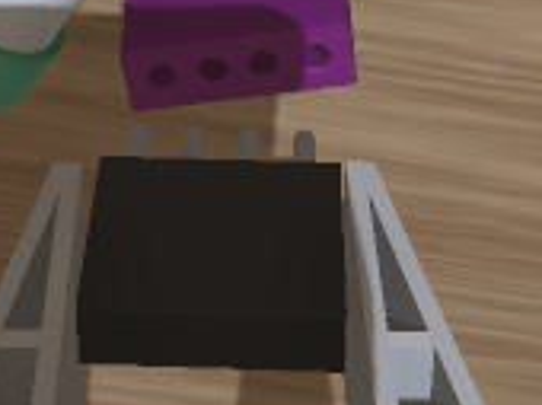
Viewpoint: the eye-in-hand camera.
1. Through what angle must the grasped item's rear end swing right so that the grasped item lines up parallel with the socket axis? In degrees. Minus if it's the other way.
1
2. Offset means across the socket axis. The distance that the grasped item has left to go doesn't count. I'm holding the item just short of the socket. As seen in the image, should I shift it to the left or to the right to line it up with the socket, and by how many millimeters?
To the right, 1.4 mm
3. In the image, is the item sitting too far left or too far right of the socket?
Left
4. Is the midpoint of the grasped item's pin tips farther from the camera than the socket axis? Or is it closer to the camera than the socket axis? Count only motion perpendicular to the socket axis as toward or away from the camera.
Farther
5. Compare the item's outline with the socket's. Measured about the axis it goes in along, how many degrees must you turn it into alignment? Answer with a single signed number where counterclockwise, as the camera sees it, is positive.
+10 degrees
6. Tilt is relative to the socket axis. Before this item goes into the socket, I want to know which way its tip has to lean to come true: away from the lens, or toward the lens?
Toward the lens
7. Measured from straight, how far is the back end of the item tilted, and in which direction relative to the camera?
3°, toward the camera
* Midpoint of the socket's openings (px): [238, 68]
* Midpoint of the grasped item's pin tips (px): [222, 136]
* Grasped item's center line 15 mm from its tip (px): [216, 241]
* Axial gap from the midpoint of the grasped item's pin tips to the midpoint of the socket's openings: 9.4 mm
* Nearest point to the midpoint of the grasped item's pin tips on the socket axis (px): [237, 129]
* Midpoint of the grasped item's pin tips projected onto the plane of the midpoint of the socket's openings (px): [224, 75]
